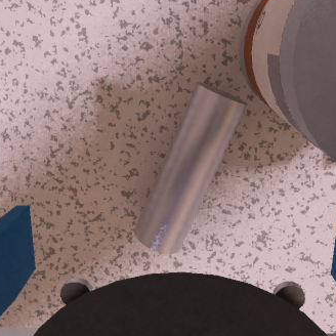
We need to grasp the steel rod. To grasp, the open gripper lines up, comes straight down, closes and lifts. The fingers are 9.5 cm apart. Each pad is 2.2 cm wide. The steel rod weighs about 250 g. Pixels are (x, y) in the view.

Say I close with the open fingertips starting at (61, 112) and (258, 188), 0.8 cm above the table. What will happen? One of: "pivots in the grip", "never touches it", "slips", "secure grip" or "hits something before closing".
secure grip
